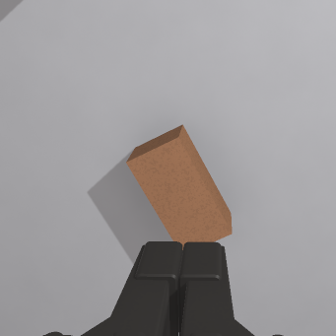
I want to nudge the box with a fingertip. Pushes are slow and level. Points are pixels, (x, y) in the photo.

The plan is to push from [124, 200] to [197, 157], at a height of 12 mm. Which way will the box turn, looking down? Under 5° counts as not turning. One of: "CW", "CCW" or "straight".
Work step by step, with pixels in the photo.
In the photo, it goes mostly right.
The center of mass is at [182, 189].
The push's line passes above the center of mass.
Pushing right, above the center of mass, turns it clockwise.
Answer: CW
